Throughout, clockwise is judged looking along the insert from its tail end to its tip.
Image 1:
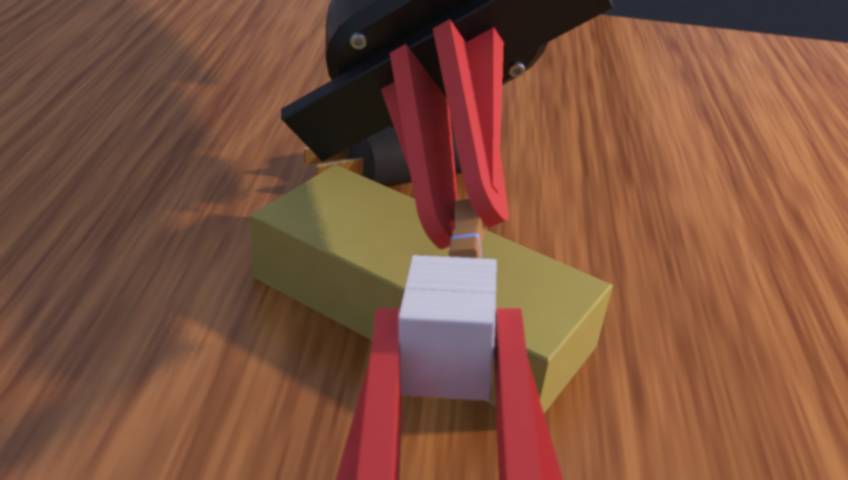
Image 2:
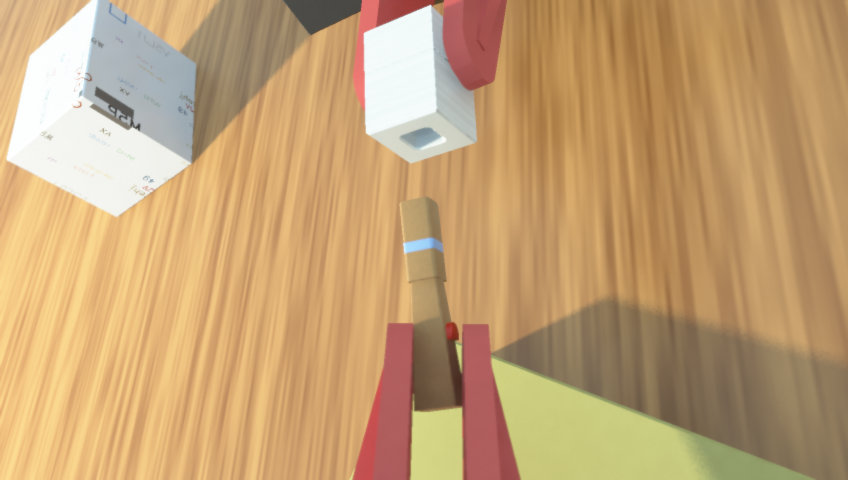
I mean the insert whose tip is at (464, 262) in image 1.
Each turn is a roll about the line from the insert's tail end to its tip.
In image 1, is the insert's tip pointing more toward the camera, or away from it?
toward

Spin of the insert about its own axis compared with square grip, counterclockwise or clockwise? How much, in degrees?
20° counterclockwise

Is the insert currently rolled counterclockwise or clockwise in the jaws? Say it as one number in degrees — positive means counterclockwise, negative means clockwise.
20
